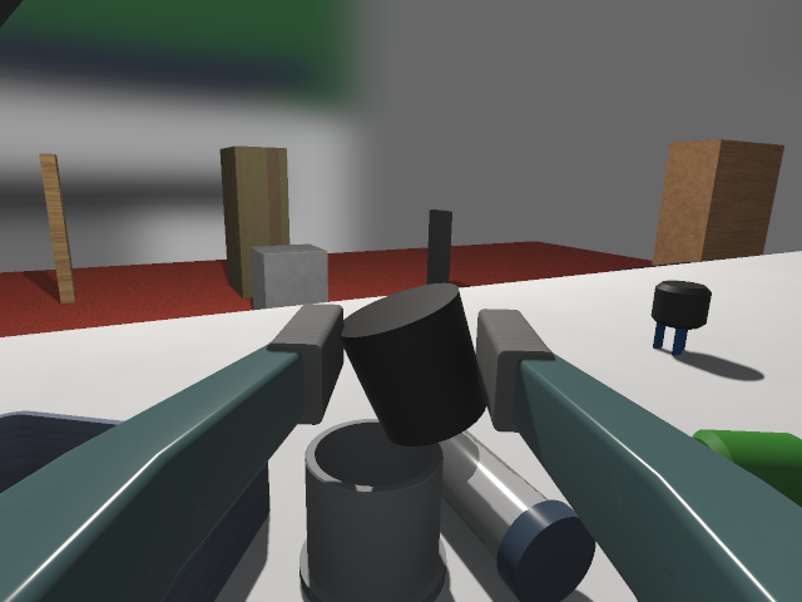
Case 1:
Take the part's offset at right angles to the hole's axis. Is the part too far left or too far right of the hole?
right

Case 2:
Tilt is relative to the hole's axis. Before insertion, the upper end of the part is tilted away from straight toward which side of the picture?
Left

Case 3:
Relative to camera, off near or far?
Far
